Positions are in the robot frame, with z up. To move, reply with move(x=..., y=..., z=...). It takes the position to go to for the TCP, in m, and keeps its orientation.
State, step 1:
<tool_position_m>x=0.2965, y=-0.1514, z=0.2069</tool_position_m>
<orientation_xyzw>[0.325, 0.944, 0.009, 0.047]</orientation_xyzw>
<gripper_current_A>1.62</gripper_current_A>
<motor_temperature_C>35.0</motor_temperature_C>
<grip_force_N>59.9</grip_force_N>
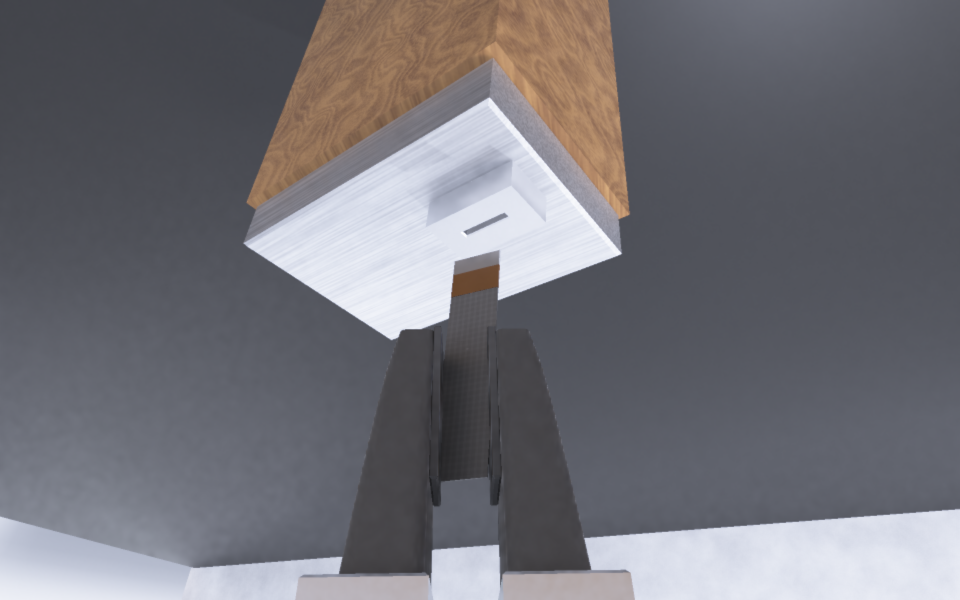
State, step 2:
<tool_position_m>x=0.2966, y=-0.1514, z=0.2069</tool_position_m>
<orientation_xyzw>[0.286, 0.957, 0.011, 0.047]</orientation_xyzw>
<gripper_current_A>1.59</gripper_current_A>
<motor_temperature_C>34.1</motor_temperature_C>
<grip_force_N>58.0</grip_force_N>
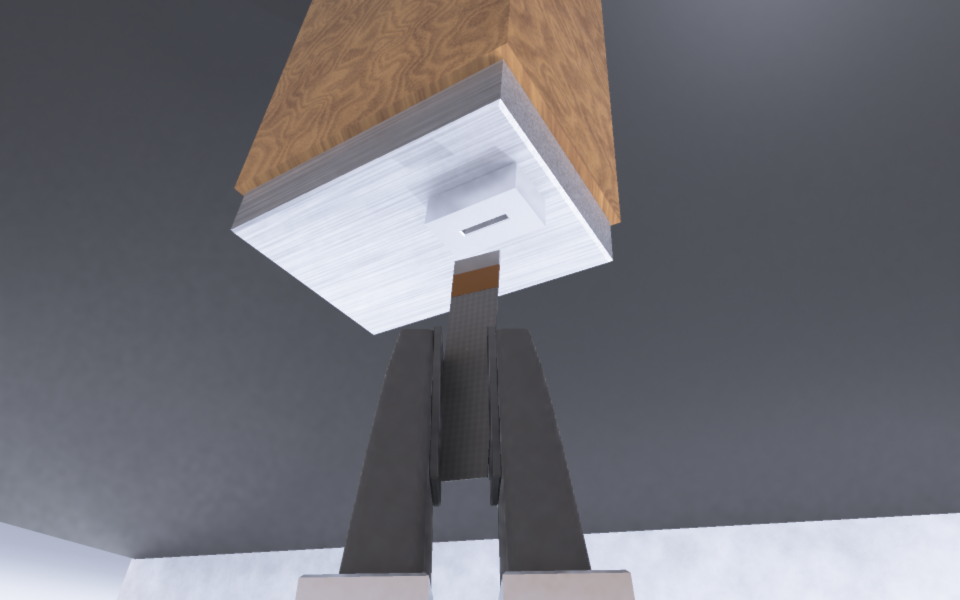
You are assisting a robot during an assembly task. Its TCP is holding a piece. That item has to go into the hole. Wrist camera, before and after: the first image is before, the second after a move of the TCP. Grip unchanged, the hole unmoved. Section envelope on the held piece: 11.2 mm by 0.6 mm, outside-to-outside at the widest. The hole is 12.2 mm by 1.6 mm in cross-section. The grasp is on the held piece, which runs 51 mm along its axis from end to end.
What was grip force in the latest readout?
58.0 N
